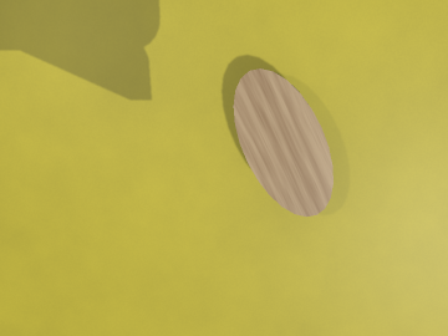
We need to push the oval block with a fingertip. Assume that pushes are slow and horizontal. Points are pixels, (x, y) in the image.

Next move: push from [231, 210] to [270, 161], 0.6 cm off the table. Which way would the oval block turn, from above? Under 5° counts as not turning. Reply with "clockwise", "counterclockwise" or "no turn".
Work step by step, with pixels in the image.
In the image, it goes mostly up.
The center of mass is at [284, 143].
The push's line passes through the center of mass.
Pushing up, through the center of mass, slides it with almost no turn.
Answer: no turn
